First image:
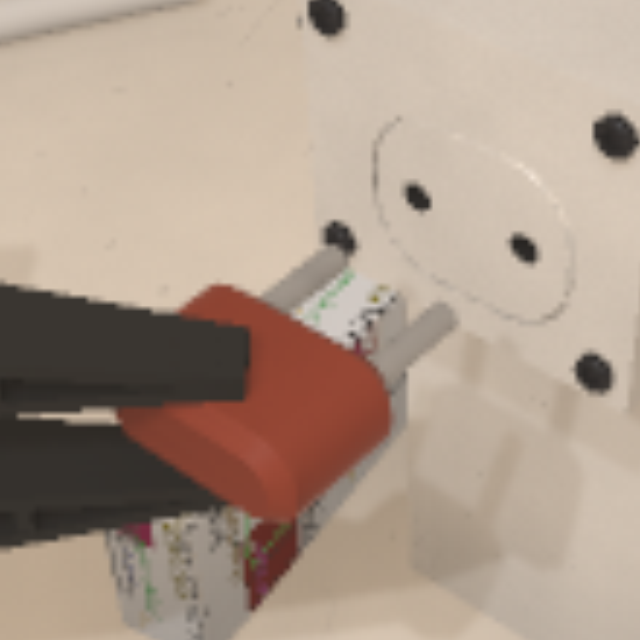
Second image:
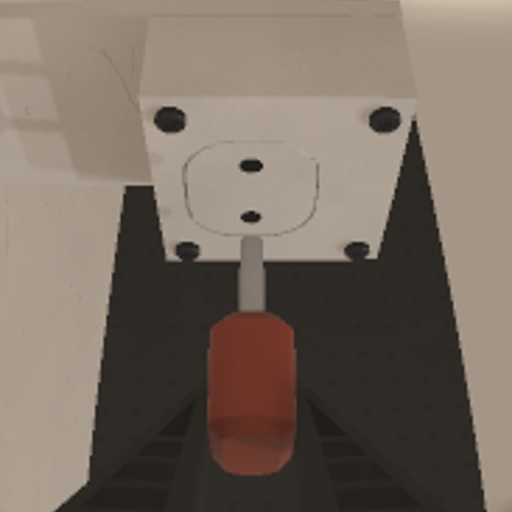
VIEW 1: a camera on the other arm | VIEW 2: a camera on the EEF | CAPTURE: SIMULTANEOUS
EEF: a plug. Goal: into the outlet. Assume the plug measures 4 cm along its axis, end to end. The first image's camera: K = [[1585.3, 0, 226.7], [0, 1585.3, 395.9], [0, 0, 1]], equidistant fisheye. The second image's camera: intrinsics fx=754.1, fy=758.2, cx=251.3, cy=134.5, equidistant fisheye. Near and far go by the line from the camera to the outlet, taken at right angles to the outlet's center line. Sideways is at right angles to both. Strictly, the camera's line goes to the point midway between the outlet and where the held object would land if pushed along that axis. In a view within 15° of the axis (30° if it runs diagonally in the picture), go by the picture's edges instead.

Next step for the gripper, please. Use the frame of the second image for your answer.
It's lined up and straight, so push it straight in.

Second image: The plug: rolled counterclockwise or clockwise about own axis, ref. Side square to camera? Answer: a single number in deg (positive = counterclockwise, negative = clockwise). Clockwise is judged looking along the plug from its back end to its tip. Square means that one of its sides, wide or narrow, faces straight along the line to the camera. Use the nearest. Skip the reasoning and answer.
0.0
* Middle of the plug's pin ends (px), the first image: (392, 283)
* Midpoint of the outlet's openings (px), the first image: (469, 222)
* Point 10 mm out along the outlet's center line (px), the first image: (425, 257)
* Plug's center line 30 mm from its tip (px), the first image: (239, 406)
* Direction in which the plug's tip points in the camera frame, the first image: [0.69, -0.55, 0.47]
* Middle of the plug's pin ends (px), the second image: (251, 263)
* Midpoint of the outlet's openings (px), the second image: (251, 192)
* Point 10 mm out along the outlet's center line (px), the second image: (251, 232)
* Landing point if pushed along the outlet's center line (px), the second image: (251, 193)
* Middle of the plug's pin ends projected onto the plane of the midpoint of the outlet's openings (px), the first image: (469, 221)
